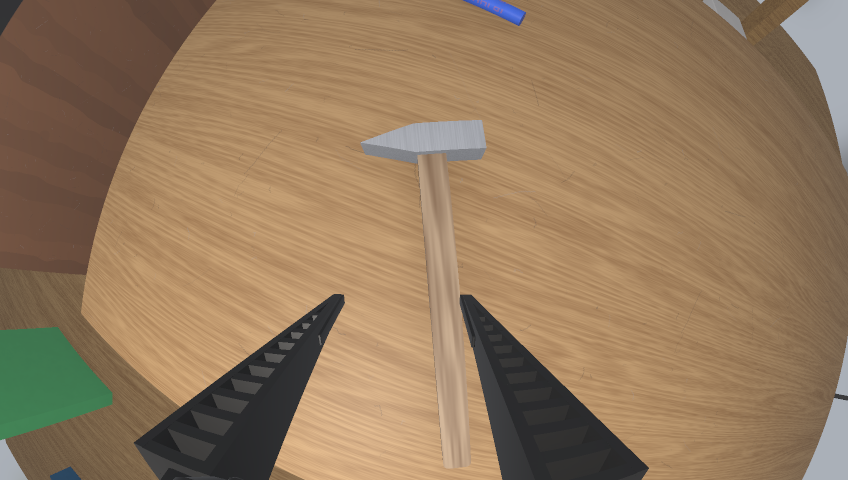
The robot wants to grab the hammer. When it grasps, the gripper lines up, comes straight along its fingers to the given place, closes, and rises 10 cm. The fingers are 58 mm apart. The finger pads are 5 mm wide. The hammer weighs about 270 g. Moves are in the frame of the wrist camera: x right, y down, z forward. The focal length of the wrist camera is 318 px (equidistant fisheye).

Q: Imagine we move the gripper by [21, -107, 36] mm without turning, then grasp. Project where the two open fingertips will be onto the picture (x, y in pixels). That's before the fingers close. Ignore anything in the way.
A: [393, 118] and [484, 120]

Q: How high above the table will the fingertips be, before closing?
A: 34 mm

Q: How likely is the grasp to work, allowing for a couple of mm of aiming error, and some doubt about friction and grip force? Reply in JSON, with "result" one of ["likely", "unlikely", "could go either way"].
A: {"result": "unlikely"}
